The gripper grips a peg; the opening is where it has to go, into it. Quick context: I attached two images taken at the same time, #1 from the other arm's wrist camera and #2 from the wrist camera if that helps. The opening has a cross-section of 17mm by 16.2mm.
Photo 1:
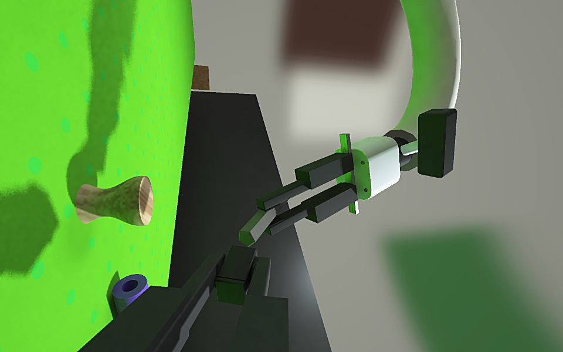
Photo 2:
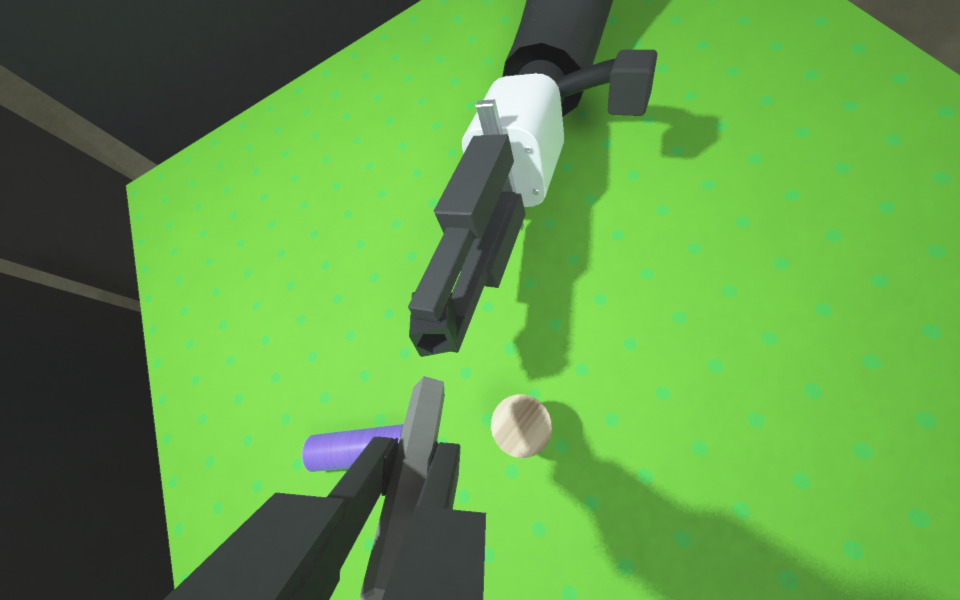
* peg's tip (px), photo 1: (245, 239)
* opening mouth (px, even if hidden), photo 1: (244, 257)
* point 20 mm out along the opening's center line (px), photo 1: (251, 238)
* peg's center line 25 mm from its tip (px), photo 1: (259, 223)
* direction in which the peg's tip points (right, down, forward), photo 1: [-0.38, 0.35, -0.86]
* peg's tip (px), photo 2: (430, 386)
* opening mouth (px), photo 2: (433, 342)
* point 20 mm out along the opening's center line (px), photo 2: (433, 376)
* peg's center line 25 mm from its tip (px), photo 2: (421, 429)
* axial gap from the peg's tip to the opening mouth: 21.5 mm
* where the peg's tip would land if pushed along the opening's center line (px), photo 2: (431, 350)
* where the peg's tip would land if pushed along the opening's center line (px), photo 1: (237, 259)

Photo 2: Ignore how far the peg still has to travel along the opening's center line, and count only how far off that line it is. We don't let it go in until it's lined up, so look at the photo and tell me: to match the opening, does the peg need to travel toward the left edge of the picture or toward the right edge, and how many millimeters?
Toward the right edge, 1.1 mm

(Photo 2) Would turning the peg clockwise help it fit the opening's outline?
No.

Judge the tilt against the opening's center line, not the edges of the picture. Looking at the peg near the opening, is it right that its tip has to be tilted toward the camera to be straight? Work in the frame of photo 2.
Yes

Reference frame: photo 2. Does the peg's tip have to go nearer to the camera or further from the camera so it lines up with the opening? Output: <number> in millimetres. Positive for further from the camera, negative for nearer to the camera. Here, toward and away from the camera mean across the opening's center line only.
-6.3

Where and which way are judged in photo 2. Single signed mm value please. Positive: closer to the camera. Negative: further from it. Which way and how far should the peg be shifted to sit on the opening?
6.3

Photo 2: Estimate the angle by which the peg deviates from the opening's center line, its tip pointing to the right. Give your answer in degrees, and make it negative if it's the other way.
+8

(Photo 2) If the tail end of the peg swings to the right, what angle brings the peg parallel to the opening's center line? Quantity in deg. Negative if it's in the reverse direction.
+8

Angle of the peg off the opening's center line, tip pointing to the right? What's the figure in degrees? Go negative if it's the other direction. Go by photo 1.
-13
